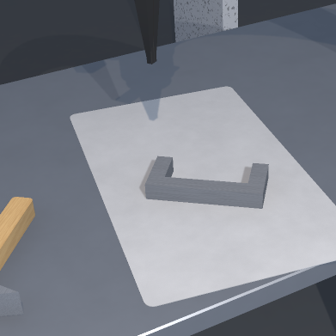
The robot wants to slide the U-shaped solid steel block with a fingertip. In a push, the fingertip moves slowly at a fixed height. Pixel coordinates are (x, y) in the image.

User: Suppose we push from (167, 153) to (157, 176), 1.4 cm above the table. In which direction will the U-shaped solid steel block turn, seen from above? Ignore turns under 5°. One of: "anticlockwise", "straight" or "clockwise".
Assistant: anticlockwise
